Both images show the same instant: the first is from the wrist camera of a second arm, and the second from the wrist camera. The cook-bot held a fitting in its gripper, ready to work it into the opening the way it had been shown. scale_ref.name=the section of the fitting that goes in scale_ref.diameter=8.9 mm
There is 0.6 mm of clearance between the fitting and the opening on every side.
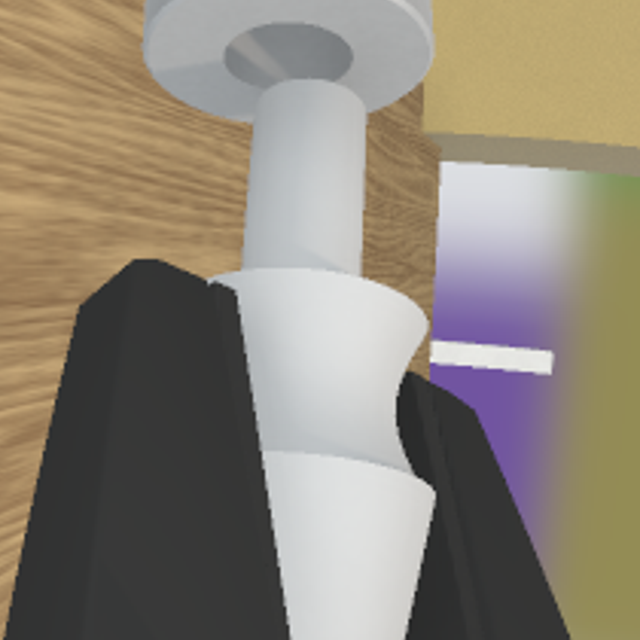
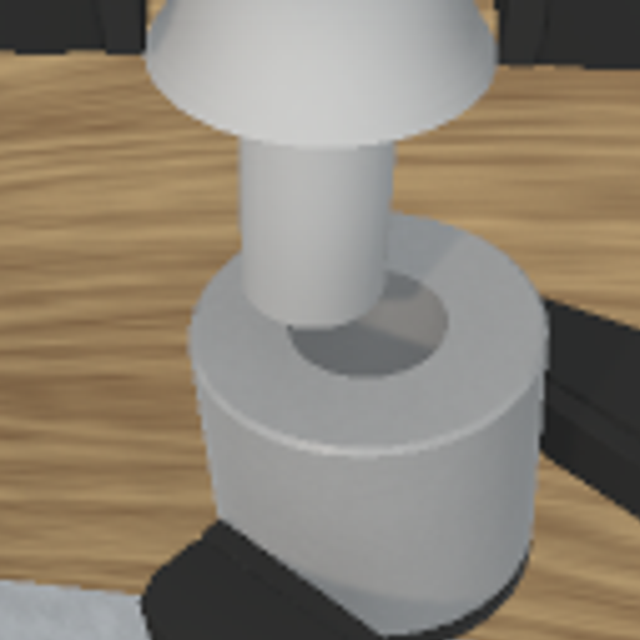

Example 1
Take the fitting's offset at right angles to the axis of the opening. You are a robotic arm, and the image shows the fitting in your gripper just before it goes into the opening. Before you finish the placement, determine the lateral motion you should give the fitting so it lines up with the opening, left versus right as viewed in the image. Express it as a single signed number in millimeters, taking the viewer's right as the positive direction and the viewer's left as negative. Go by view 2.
+3 mm
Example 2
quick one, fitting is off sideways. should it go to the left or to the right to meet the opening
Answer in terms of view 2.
to the right
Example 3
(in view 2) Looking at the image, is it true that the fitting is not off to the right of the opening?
Yes
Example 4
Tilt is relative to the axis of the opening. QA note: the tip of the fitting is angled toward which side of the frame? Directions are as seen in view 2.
Left
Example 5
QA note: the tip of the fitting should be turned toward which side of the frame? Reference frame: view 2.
Right
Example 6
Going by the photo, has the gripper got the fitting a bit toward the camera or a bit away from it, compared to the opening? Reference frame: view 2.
A bit away from the camera, 1 mm.
